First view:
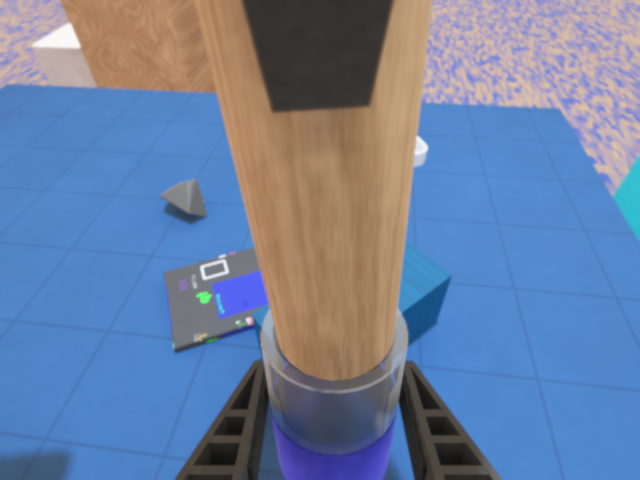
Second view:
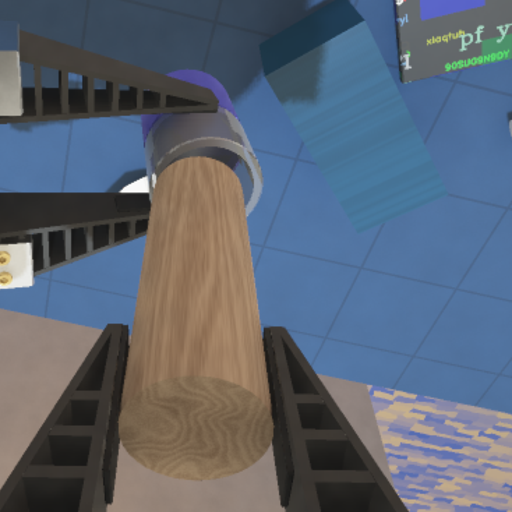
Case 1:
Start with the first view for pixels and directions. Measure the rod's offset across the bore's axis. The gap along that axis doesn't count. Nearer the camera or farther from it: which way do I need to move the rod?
Farther from it.
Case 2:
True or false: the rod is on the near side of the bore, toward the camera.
True
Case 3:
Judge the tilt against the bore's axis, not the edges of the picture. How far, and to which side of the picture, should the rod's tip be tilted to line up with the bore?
2° to the left
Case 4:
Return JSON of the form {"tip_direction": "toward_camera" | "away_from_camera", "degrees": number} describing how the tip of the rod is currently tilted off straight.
{"tip_direction": "away_from_camera", "degrees": 8}
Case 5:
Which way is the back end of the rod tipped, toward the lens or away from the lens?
Toward the lens
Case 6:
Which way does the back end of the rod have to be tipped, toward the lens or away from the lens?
Away from the lens
